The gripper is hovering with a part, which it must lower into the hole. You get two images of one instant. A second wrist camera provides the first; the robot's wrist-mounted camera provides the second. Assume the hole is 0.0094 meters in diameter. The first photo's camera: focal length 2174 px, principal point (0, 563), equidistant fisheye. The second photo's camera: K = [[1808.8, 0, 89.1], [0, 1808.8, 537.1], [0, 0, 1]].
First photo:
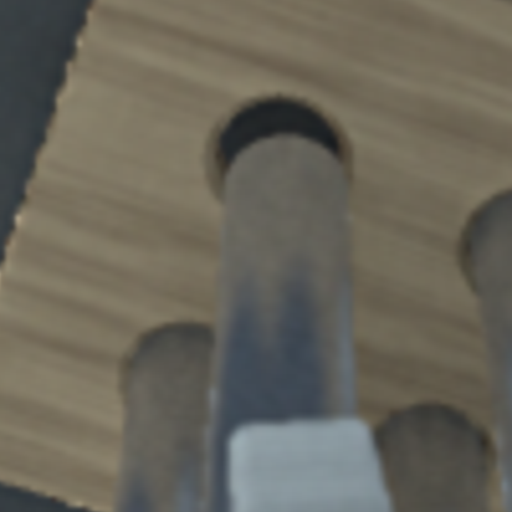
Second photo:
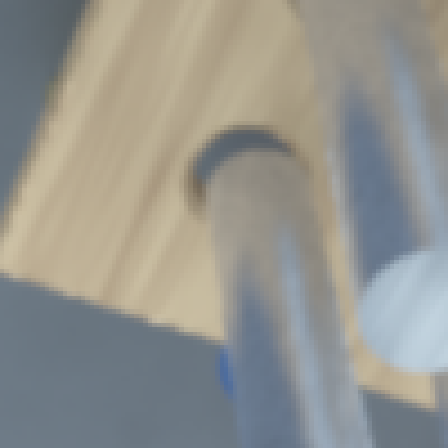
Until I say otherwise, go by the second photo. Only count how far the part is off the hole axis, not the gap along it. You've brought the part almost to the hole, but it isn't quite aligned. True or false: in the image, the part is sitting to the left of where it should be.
False

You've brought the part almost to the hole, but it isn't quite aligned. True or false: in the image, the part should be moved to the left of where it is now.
True

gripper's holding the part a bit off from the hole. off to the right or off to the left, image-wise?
to the right

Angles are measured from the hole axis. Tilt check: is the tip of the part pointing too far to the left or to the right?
left

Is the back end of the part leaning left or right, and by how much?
Right, 2°

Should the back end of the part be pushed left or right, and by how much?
Left, 2°
